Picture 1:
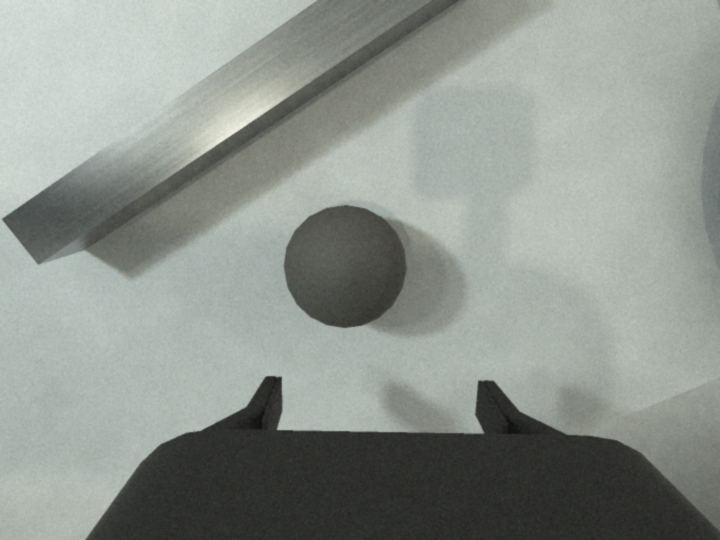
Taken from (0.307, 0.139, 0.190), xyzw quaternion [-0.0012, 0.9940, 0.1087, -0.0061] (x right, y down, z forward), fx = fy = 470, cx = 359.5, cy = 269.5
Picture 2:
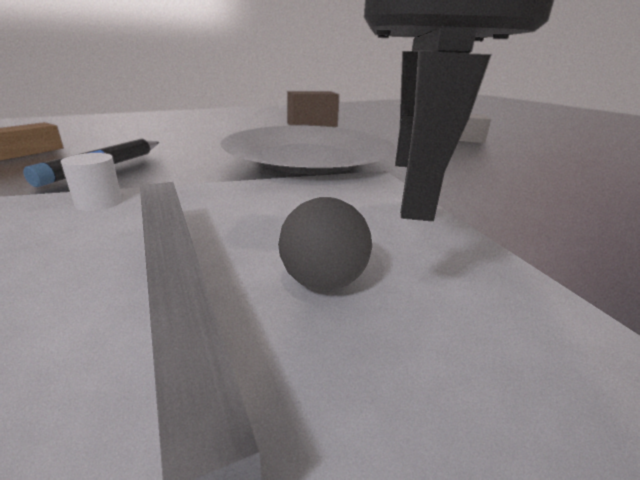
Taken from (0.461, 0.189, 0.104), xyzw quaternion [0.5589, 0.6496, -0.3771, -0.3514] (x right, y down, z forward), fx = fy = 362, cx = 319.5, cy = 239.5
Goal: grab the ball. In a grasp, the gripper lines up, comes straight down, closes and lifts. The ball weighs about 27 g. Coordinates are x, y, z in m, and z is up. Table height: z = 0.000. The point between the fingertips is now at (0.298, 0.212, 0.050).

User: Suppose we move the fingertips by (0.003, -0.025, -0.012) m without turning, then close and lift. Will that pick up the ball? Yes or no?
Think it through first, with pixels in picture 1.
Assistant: Open fingertips: (276, 308) and (463, 312)
Their height above the table: 0.038 m
Way in: clear.
The fingers overlap it by 0.005 m from their tips.
They meet a corner or a slope.
That's too steep for friction to hold.
Answer: No

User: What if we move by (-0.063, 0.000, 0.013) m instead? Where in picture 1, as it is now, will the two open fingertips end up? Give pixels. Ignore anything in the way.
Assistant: (487, 413) and (695, 417)

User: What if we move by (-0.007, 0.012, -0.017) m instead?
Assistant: (309, 400) and (481, 403)

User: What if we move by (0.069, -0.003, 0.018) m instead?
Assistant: (26, 414) and (250, 418)

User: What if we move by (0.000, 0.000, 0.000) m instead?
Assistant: (281, 393) and (475, 396)

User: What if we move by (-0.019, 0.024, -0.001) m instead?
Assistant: (340, 456) and (526, 459)

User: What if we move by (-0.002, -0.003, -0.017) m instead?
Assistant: (294, 364) and (470, 367)

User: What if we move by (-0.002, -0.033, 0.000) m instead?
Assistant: (284, 295) and (488, 299)

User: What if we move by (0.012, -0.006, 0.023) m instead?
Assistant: (226, 413) and (456, 417)
